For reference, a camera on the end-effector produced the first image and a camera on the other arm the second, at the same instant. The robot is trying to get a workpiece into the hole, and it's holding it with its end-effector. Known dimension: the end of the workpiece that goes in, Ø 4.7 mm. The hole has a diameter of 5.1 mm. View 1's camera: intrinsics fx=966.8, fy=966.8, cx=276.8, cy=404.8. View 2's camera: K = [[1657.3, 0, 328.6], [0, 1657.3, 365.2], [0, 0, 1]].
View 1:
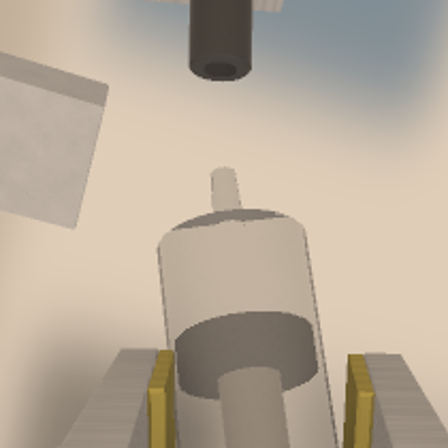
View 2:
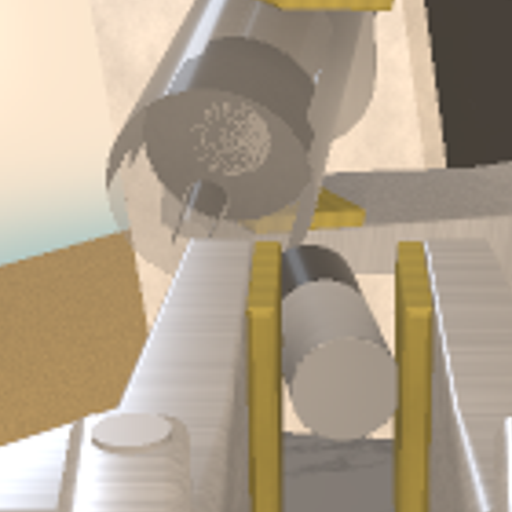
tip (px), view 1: (222, 173)
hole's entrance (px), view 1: (219, 69)
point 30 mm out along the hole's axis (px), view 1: (215, 277)
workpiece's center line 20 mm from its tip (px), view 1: (238, 293)
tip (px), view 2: (191, 238)
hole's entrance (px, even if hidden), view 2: (307, 289)
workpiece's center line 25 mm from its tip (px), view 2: (228, 146)
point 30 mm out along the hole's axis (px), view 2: (271, 197)
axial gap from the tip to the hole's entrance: 11.9 mm
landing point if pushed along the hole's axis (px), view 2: (199, 278)
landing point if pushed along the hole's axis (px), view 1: (224, 97)
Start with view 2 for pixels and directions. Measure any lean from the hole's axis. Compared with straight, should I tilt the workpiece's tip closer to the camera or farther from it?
Closer to the camera.
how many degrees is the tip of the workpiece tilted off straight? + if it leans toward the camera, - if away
-3°
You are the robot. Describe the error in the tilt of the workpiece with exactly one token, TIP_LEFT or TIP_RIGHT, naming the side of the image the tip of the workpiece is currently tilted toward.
TIP_LEFT
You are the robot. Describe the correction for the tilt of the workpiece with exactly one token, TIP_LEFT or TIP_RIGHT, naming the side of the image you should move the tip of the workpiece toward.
TIP_RIGHT
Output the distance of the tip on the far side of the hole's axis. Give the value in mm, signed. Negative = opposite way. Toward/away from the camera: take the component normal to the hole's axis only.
-4.1
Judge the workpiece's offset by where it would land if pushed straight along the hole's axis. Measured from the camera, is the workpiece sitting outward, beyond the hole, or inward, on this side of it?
Inward
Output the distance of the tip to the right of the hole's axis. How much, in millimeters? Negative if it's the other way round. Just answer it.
-9.2
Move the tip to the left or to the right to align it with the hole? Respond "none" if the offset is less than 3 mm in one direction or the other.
right
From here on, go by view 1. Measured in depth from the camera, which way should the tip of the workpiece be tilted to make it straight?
Toward the camera
